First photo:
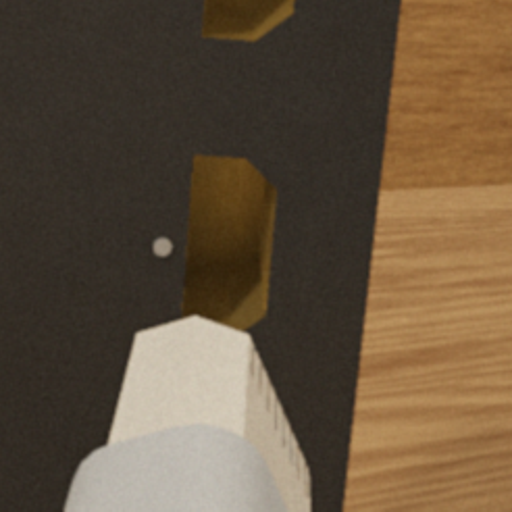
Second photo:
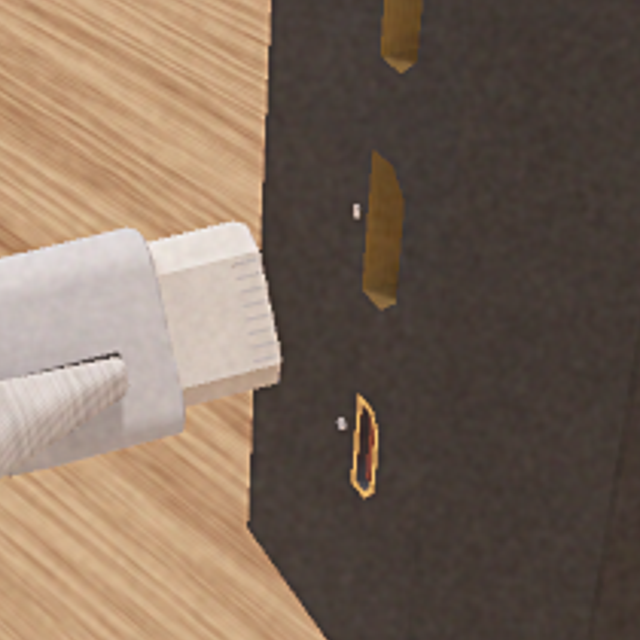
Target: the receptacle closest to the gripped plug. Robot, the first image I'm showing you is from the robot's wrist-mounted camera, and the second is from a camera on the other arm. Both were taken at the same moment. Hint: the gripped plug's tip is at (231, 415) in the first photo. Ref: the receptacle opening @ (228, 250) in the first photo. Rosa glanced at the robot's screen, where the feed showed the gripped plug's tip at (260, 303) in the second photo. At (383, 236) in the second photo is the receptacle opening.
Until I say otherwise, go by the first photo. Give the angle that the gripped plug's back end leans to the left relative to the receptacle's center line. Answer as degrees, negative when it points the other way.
4.1
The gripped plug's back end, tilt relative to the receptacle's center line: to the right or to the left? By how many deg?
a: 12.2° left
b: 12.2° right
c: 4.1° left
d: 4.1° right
c
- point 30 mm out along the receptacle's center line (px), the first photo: (232, 446)
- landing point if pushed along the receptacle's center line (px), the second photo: (381, 278)
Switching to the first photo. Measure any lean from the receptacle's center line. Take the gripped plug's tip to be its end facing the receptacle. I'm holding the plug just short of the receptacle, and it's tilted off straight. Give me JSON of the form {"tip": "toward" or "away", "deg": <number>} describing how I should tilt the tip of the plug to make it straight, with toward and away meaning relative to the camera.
{"tip": "away", "deg": 5.3}
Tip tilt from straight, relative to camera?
5.3° toward the camera.
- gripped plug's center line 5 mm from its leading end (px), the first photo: (227, 461)
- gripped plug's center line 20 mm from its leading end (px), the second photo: (123, 338)
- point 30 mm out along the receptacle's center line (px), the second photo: (184, 276)
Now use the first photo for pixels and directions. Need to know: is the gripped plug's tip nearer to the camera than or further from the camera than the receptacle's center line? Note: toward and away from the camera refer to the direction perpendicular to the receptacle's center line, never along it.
further
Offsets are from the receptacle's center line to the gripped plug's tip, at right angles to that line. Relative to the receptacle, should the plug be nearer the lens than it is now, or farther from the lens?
Nearer
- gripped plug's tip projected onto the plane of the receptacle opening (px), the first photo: (228, 301)
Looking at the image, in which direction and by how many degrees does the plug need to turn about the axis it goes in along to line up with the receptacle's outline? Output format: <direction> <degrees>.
clockwise 25.5
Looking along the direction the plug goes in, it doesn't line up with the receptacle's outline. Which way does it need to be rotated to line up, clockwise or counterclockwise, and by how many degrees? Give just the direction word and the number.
clockwise 25.5
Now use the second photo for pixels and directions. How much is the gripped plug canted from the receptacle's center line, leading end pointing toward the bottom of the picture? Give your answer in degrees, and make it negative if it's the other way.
-2.6
